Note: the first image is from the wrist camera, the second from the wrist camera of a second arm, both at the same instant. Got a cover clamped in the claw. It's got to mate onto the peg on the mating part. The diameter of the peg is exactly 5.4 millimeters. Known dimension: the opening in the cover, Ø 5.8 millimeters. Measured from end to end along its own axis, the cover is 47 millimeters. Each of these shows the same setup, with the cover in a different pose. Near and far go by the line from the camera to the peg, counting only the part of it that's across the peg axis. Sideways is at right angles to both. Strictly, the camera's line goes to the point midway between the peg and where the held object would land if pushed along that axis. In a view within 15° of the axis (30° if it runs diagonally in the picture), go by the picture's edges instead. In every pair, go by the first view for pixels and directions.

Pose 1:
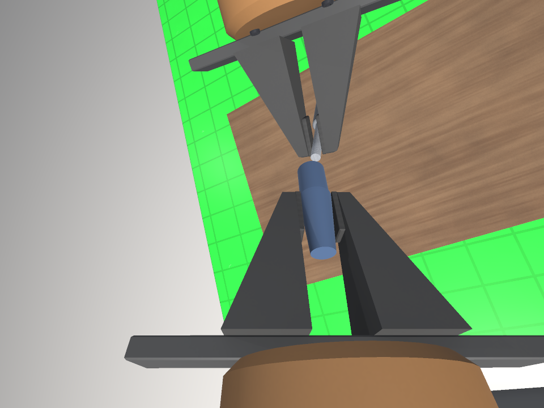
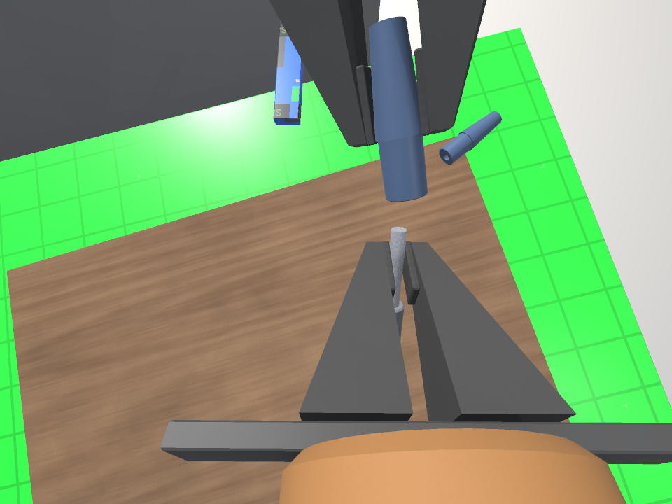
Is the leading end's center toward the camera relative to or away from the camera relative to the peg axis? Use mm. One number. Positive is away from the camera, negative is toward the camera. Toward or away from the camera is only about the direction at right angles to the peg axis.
-1.3
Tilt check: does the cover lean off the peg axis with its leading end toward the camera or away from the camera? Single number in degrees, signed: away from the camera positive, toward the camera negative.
1
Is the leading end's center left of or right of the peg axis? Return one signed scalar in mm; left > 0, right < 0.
1.5
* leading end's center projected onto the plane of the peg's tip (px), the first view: [312, 155]
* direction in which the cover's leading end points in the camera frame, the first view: [0.00, -0.76, 0.65]

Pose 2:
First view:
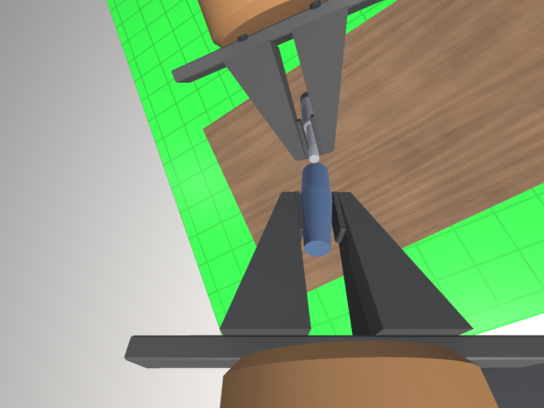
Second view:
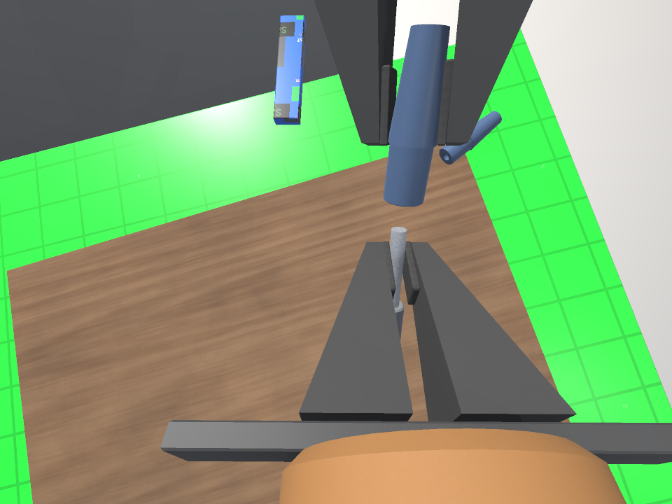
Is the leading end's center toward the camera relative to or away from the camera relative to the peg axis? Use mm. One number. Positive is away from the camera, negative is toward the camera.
1.2
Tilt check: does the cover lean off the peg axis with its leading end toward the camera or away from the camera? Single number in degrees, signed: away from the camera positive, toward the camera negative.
4
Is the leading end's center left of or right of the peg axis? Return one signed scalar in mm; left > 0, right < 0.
0.5
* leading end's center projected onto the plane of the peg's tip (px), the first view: [313, 160]
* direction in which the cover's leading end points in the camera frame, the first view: [0.11, -0.69, 0.71]

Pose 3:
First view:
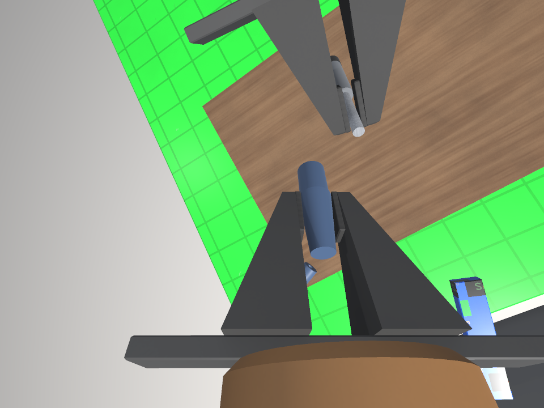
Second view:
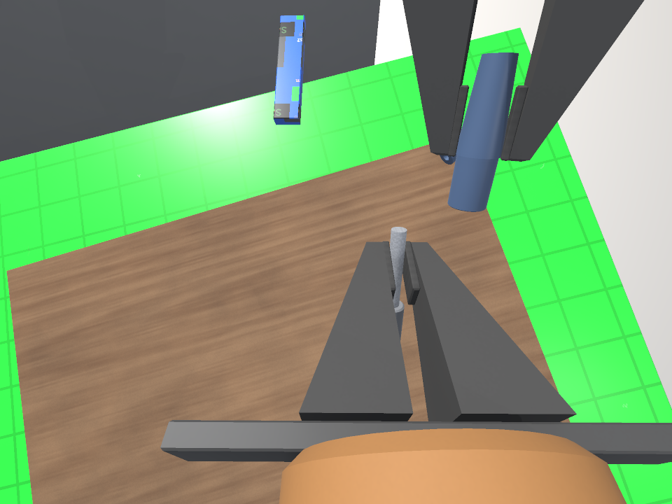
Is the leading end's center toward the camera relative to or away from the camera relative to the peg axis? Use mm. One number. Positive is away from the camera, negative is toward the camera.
9.6
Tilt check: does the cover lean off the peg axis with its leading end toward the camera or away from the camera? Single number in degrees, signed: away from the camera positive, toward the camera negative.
3
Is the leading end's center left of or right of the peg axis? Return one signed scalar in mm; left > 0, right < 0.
26.2
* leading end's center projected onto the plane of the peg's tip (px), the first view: [309, 163]
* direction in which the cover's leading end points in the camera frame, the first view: [0.00, -0.76, 0.65]
